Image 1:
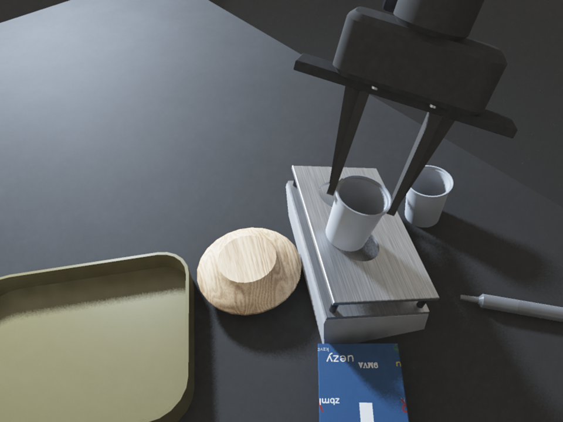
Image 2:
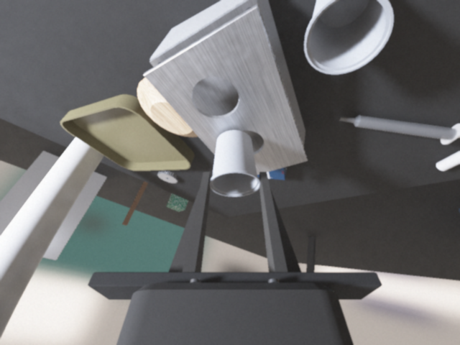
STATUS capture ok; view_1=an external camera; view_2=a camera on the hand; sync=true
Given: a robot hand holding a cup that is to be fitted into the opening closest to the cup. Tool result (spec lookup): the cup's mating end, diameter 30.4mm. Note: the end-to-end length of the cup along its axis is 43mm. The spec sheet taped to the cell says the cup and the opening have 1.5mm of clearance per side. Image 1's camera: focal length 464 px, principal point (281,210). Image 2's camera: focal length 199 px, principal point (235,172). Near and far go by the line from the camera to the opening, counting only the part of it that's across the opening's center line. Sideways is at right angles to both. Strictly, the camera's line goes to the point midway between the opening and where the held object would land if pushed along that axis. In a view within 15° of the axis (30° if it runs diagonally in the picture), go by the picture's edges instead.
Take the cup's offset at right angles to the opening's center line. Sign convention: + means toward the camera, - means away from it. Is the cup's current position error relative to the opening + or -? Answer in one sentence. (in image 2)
The error is +.

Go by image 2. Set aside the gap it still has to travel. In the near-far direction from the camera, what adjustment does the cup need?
Move it farther from the camera.

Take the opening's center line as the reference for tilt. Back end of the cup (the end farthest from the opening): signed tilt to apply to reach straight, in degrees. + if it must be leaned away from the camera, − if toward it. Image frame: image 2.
-3.1°

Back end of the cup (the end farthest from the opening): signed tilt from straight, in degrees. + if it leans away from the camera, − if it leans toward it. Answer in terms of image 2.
3.1°

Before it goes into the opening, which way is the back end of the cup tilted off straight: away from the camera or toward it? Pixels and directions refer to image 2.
The back end is tilted 3.1° away from the camera.

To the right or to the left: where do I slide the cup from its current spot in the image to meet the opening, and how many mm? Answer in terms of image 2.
To the right, 9.7 mm

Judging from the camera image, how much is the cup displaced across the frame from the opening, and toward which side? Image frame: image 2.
9.7 mm toward the left
